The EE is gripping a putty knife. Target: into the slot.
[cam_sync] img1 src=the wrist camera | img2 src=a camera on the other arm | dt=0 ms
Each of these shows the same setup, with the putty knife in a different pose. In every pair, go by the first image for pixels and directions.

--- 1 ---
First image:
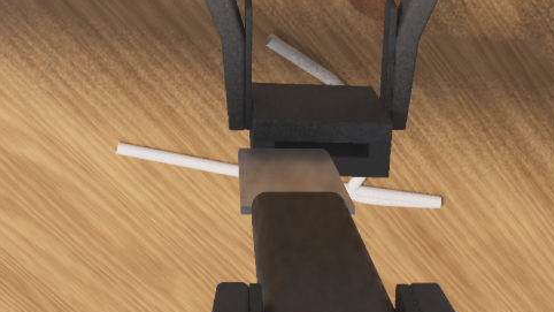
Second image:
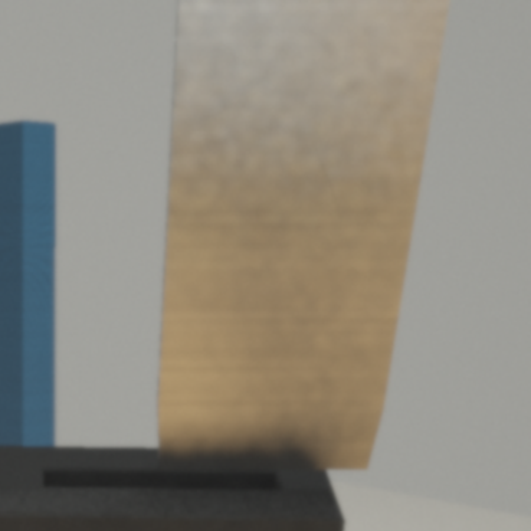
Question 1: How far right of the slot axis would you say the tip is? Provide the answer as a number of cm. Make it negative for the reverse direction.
-1.1
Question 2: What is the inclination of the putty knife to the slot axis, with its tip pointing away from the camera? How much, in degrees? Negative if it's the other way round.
6
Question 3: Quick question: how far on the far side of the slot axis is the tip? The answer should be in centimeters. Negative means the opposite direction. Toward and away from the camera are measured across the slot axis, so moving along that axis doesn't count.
-0.3
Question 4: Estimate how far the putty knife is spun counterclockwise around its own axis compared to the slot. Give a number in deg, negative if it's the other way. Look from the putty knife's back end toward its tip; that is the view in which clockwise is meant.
2
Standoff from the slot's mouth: 0.2 cm

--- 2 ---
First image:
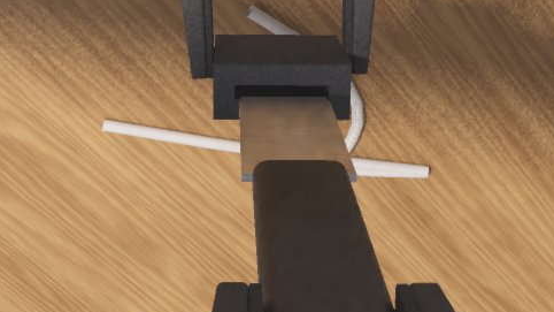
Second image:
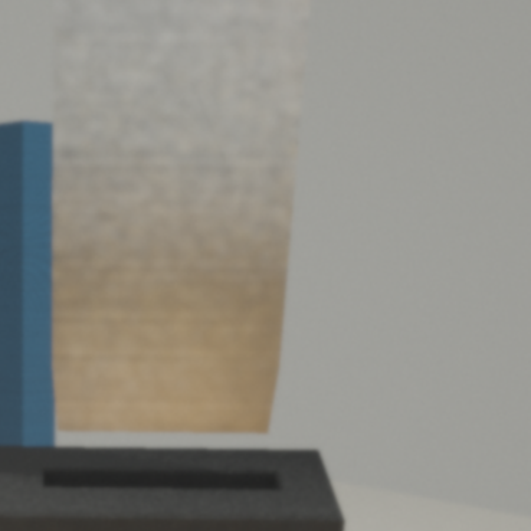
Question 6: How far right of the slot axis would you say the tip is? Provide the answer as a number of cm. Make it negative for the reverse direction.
0.0
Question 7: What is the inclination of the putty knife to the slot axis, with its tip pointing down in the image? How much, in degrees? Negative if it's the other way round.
0
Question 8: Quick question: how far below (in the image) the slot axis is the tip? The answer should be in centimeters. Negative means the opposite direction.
0.0
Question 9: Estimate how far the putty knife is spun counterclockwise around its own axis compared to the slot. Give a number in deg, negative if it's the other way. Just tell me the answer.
0
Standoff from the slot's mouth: 0.6 cm

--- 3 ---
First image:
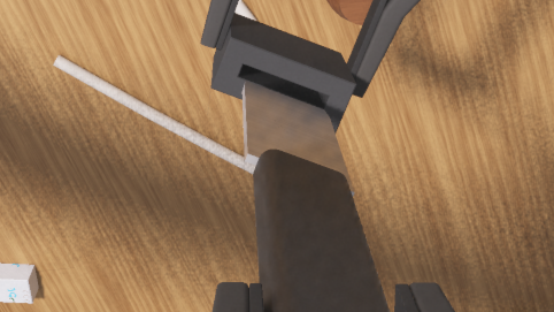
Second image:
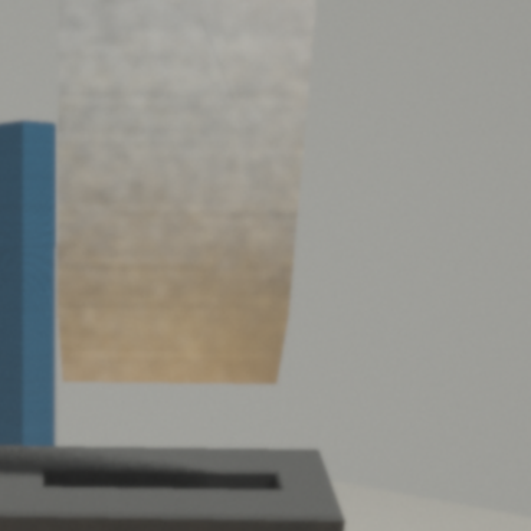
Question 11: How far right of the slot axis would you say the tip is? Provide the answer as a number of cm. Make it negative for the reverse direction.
0.0
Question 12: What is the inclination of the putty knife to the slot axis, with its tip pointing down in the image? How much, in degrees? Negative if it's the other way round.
0
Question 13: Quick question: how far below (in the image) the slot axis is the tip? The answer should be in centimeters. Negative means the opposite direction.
0.0
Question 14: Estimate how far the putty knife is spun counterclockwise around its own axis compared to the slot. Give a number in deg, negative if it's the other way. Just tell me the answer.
0
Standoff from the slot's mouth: 1.2 cm
